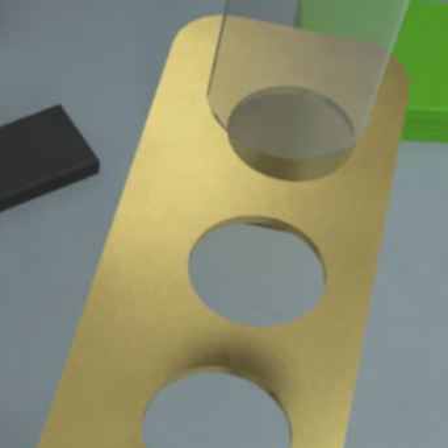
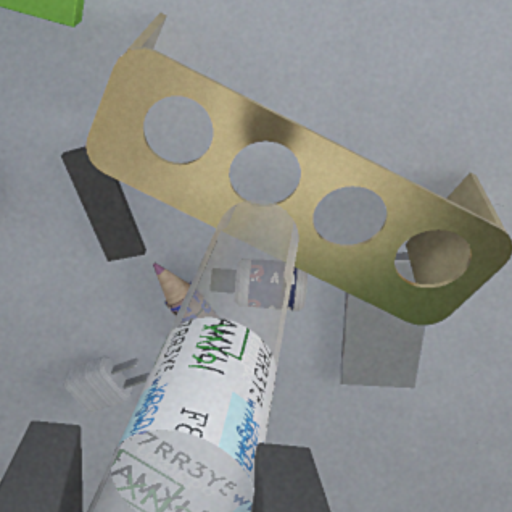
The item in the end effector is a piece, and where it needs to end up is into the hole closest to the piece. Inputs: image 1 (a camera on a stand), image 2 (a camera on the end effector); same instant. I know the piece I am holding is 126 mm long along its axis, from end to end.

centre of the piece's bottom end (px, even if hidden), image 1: [285, 108]
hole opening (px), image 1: [256, 269]
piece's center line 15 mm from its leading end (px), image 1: [309, 23]
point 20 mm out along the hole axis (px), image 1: [272, 194]
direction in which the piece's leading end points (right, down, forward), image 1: [-0.10, 0.59, 0.80]
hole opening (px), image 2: [264, 175]
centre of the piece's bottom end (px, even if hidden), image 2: [257, 236]
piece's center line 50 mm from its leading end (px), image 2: [227, 331]
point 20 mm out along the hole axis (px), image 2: [261, 202]
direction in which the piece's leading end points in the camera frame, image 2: [0.30, -0.50, 0.81]
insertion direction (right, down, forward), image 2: [0.22, -0.59, 0.78]
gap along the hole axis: 39.2 mm
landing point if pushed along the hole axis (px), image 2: [264, 177]
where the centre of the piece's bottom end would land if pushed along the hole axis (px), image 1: [252, 270]

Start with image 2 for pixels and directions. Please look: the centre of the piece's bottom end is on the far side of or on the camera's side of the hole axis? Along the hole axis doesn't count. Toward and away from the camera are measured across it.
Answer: far side

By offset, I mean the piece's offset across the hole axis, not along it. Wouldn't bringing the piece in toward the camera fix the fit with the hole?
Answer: Yes

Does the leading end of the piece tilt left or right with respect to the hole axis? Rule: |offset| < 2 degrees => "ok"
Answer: right

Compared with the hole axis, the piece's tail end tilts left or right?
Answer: left

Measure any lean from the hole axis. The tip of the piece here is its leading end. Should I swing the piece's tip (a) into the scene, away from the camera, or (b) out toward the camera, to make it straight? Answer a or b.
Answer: b
